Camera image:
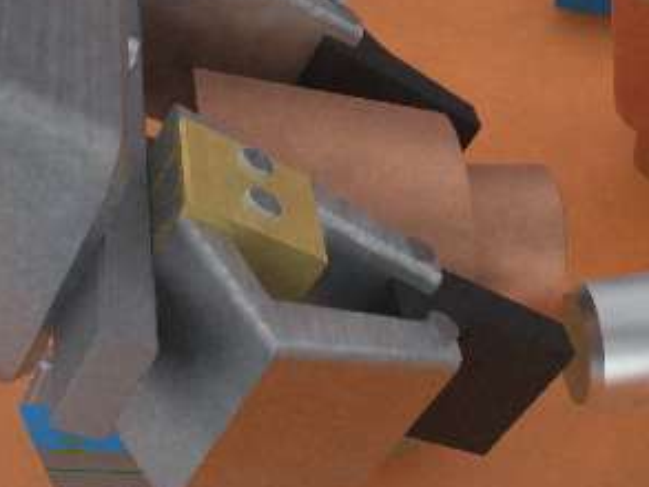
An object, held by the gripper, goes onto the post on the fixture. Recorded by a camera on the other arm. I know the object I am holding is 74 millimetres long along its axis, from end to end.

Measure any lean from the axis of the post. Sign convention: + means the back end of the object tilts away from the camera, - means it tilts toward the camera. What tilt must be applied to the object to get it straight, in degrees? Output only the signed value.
+3
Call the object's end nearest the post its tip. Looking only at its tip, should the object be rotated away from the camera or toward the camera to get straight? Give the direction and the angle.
Toward the camera, 3°
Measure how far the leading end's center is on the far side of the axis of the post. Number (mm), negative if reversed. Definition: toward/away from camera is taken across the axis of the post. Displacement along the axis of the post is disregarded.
-0.1
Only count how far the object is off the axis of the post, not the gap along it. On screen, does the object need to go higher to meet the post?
No
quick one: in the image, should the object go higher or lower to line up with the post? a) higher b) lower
b
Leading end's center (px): [540, 252]
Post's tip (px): [573, 350]
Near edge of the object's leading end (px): [567, 245]
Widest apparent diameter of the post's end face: 113 px
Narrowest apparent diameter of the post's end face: 30 px
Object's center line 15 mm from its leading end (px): [457, 255]
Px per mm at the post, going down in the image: 5.6
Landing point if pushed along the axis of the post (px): [563, 250]
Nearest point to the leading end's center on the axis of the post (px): [551, 352]
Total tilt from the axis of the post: 5°
